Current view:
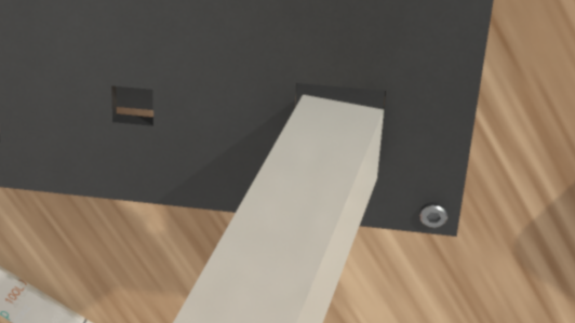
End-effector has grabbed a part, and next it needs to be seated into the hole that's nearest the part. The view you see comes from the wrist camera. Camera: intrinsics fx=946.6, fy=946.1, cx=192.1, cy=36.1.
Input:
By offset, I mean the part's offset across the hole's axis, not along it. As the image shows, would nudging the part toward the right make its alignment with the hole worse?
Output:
Yes
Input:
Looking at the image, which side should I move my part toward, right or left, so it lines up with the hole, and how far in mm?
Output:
Left, 1 mm
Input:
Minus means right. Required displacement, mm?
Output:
1 mm
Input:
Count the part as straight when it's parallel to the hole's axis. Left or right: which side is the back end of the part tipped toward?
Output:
Left
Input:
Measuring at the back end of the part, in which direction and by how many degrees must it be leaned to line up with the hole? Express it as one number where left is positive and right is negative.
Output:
-11°
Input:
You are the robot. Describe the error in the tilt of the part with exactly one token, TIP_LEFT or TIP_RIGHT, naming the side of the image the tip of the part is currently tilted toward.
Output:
TIP_RIGHT
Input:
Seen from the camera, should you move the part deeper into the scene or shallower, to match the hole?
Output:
Shallower
